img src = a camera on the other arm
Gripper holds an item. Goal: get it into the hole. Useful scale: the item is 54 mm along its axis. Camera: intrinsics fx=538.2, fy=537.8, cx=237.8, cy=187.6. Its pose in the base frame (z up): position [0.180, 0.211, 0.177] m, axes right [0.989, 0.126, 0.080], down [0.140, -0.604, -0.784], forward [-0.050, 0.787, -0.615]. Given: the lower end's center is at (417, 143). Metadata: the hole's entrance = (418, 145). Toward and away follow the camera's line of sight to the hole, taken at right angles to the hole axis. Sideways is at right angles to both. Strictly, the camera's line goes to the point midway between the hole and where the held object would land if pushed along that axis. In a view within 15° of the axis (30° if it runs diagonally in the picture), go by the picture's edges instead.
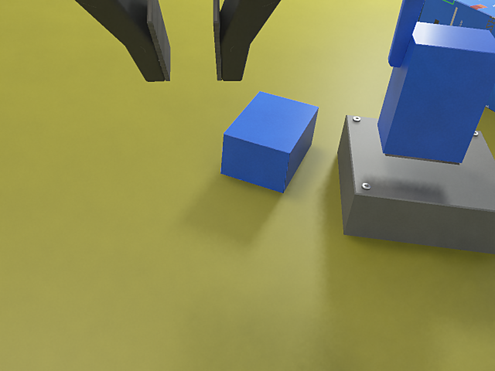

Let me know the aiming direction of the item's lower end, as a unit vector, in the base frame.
[0.00, 0.00, -1.00]

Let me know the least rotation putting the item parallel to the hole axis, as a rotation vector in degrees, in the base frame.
[0, 0, 0]

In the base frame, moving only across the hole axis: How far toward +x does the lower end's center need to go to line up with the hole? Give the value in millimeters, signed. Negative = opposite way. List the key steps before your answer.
Move to the right ≈ 0.6 mm, along [0.96, -0.29, 0.00]
Move further from the camera ≈ 22.7 mm, along [0.29, 0.96, 0.00]
x: 0.6 × 0.96 + 22.7 × 0.29 = 7.2 mm
Answer: 7.2

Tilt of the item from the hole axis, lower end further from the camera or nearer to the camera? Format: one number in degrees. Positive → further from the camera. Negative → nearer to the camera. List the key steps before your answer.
Lower end at (417, 143)
50 mm back along its center line: (450, 45)
If it were straight, that would be at (450, 45)
The difference has a component of 0.0 px further from the camera
At about 0.84 px/mm, that's 0.0 / 0.84 = 0.0 mm
Its top leans asin(0.0 / 50) = 0° that way
Answer: 0

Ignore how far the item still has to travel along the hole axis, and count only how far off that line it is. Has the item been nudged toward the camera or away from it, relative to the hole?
Toward it

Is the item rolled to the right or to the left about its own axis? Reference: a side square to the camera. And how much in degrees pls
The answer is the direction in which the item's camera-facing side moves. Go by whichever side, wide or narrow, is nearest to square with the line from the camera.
right, 18°
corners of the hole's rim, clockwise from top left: (379, 127), (448, 136), (459, 165), (385, 155)
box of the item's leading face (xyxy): [377, 124, 461, 163]
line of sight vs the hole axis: 60°
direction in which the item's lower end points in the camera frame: [-0.08, 0.78, 0.61]
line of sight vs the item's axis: 60°
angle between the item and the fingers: 12°
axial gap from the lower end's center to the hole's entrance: 14.2 mm
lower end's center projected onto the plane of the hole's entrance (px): (409, 167)
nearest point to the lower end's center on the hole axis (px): (425, 122)
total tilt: 0°
